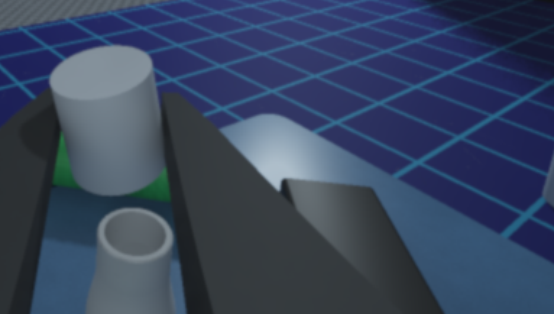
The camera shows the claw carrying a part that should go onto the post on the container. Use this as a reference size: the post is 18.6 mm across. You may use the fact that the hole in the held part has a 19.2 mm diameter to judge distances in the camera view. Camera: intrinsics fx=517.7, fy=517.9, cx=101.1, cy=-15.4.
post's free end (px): (135, 232)
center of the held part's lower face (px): (119, 161)
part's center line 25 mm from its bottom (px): (101, 73)
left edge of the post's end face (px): (97, 229)
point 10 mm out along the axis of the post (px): (136, 197)
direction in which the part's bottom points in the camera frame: [0.18, 0.93, 0.33]
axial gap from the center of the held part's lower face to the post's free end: 15.9 mm
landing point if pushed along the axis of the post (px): (116, 215)
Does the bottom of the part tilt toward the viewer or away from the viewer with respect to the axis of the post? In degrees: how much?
away, 6°
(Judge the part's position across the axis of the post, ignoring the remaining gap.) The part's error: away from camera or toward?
Away from the camera.
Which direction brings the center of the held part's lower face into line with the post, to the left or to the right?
right
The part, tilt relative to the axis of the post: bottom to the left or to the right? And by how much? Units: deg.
right, 11°
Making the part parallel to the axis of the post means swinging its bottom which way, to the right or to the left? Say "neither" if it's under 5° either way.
left
